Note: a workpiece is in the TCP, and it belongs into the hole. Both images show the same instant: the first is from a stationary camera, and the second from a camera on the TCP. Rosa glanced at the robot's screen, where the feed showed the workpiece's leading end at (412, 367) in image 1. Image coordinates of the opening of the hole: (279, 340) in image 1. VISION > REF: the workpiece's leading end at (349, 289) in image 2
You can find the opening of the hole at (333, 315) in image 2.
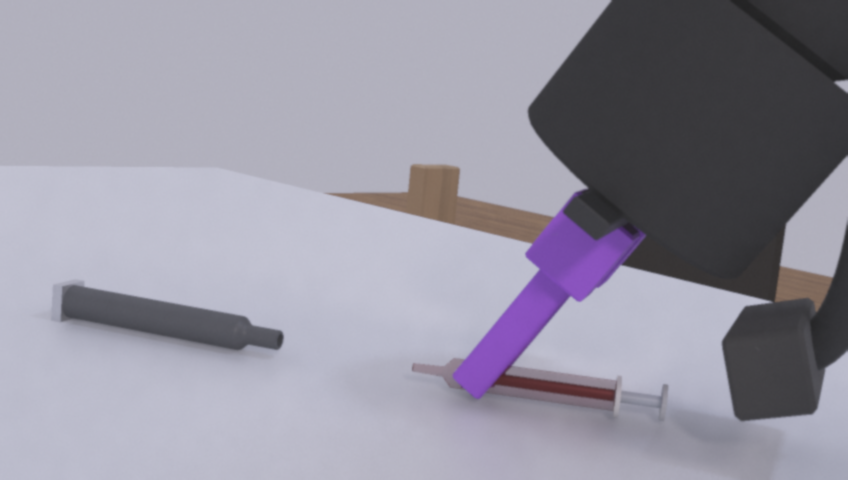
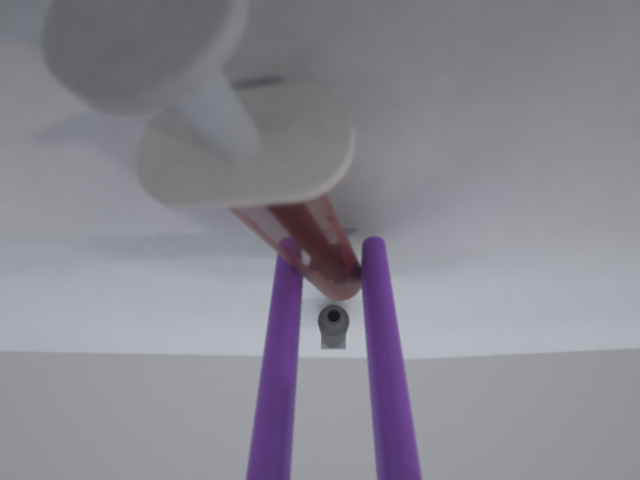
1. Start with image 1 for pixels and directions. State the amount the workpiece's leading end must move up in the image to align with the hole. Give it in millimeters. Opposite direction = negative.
0.6
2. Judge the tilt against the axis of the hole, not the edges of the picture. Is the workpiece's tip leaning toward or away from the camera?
It's leaning toward the camera.
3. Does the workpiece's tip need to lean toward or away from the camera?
It needs to lean away from the camera.
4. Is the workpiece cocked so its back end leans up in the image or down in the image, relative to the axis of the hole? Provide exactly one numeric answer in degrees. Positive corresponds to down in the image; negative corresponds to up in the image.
-3
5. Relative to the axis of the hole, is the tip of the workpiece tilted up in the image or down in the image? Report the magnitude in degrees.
down, 3°
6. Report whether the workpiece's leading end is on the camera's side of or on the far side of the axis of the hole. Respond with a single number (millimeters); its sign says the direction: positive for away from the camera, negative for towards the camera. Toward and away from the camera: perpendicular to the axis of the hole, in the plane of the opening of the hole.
-3.6
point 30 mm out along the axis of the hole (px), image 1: (357, 355)
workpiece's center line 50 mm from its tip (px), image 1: (560, 388)
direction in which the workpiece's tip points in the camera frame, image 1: [-0.98, -0.12, 0.15]
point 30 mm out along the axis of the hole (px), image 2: (333, 302)
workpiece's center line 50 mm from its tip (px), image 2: (295, 217)
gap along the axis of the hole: 51.8 mm
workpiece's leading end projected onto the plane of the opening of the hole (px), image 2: (343, 316)
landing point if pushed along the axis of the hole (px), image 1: (275, 341)
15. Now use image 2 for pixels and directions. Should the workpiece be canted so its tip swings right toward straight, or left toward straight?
Left
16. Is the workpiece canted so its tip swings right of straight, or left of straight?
Right
